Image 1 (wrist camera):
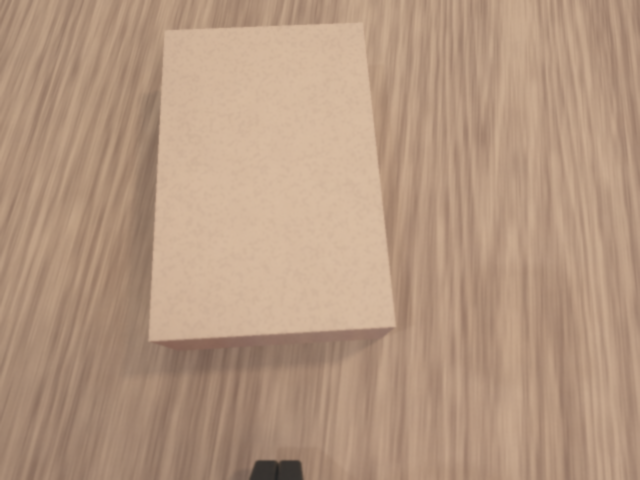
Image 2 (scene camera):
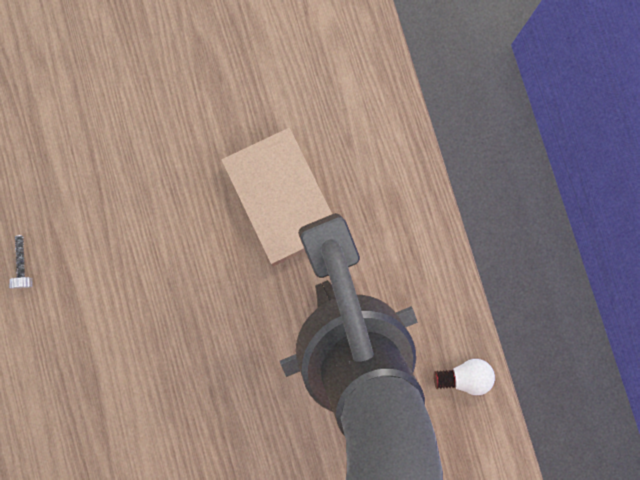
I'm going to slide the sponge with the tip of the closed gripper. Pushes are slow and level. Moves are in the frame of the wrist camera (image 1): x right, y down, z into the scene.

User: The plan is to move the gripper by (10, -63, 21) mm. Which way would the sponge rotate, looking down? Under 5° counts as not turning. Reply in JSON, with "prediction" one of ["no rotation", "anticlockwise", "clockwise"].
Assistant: {"prediction": "anticlockwise"}
